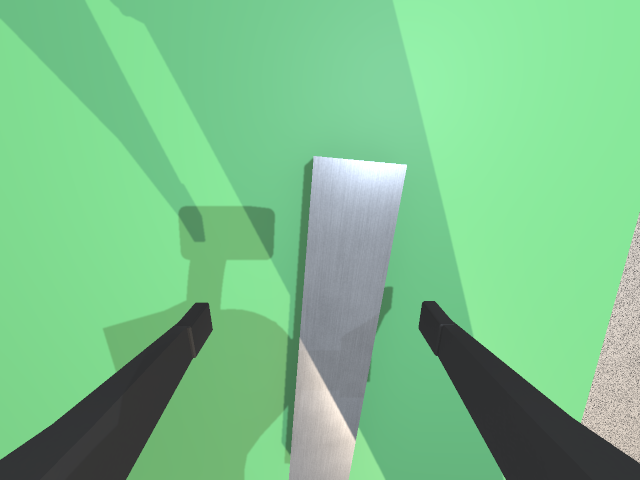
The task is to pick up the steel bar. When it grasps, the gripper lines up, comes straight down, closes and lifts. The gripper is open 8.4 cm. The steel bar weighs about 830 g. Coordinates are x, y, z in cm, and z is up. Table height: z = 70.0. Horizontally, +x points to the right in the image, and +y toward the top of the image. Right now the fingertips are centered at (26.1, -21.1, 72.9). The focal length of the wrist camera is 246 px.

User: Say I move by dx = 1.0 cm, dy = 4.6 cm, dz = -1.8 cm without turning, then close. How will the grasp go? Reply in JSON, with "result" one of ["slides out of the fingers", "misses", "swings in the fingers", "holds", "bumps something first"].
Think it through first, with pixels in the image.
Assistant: Open fingertips: (239, 194) and (439, 194)
Their height above the table: 1.2 cm
Way in: clear.
The fingers overlap it by 0.3 cm from their tips.
Width at the pads: 3.6 cm
Once gripped, the pads press on it head-on.
Weight: about 830 g
Center of mass: (333, 349), 8.2 cm horizontally from the middle of where it's gripped
That's more twist than the pads can resist.
Answer: {"result": "swings in the fingers"}
